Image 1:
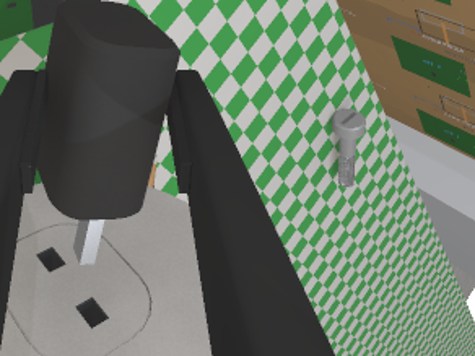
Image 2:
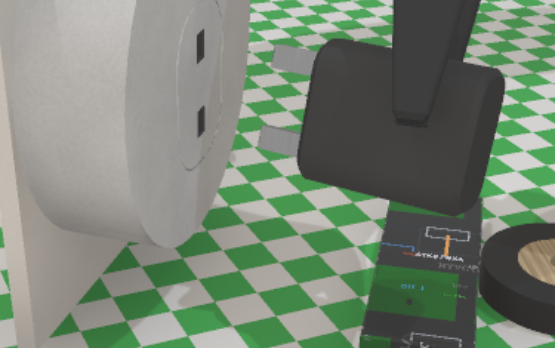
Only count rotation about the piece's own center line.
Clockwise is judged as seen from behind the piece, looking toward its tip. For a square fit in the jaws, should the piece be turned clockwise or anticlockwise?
Clockwise
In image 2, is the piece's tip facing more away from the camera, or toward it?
Away
